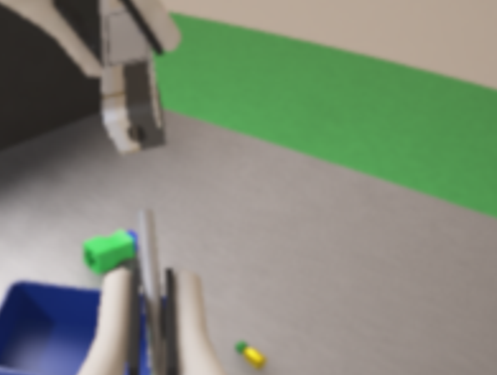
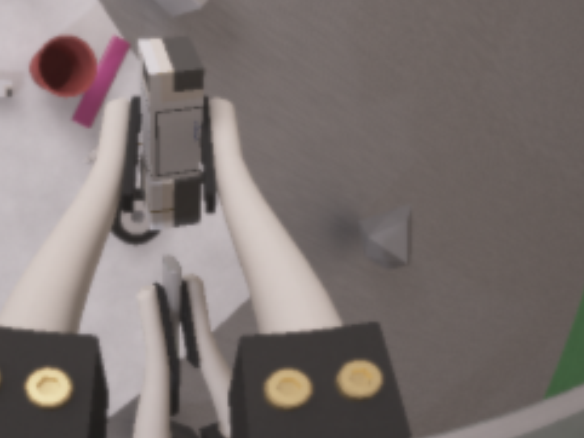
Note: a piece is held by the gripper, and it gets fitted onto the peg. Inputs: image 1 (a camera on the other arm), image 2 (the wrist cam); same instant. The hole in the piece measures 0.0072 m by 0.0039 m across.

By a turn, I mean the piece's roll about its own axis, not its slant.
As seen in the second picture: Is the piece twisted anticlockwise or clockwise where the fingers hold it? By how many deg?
11.5° anticlockwise
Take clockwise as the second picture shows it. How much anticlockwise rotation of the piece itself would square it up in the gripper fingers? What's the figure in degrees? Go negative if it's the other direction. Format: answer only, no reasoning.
-11.5
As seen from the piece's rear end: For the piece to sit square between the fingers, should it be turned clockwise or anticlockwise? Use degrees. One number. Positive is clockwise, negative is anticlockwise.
11.5
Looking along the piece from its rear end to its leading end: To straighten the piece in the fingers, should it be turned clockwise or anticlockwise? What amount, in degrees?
11.5° clockwise
